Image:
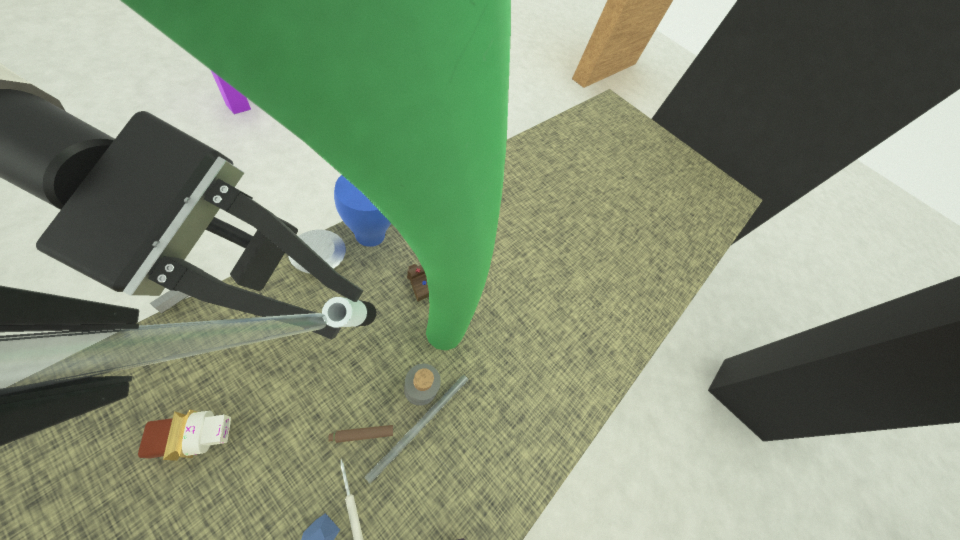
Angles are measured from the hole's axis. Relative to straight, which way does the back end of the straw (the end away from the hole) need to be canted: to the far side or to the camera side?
Far side
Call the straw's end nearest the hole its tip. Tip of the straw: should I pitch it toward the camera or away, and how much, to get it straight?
Toward, 6°
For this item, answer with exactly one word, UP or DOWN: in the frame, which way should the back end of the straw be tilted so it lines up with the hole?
UP
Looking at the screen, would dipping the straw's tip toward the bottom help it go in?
Yes
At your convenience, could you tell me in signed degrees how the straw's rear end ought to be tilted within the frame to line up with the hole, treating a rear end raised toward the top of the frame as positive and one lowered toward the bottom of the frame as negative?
+2°
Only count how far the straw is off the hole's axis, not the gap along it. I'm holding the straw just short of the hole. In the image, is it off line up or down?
down
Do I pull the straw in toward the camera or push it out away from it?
Pull it in toward the camera, 6.7 mm.
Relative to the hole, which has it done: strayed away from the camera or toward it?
away
